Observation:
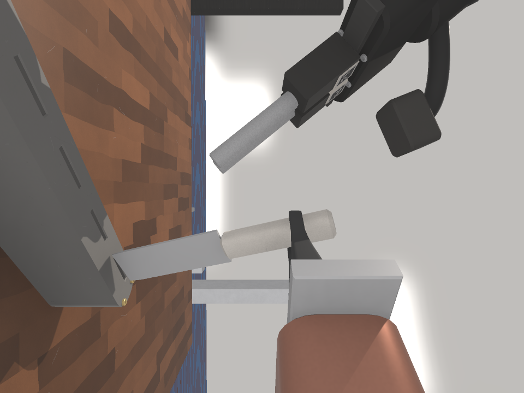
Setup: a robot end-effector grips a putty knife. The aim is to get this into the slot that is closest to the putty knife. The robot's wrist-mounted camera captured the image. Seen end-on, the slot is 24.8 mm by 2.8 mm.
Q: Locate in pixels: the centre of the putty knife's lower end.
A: [121, 267]
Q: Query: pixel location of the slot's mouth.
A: [120, 268]
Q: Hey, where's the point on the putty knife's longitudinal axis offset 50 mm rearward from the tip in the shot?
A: [191, 253]
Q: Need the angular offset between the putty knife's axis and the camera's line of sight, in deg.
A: 51°
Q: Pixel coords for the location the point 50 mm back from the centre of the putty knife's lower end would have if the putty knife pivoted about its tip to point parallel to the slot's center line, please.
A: [199, 267]
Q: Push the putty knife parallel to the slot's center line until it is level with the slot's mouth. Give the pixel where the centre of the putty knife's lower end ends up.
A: [114, 267]
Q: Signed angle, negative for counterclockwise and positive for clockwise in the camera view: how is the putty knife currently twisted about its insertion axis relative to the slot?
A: 11°
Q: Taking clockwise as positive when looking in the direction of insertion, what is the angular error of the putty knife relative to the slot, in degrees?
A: 11°
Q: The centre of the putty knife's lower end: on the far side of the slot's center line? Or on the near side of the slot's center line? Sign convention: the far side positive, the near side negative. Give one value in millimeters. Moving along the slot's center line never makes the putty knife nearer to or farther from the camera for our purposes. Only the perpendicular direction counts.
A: -9.5
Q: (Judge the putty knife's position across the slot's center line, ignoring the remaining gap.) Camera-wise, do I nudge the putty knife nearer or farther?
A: farther
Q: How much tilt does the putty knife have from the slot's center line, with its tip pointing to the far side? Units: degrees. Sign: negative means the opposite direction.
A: +16
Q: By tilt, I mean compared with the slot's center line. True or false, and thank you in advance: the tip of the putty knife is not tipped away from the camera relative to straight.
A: False
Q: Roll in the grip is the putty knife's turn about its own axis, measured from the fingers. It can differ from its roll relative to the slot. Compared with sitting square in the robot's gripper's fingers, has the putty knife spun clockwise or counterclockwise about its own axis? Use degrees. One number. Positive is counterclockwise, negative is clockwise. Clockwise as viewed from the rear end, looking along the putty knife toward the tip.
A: 0
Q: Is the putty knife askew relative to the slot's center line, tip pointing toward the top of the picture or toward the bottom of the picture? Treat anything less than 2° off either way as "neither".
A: down
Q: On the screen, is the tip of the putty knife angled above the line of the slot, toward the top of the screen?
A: No
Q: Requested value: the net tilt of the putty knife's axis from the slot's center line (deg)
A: 19°
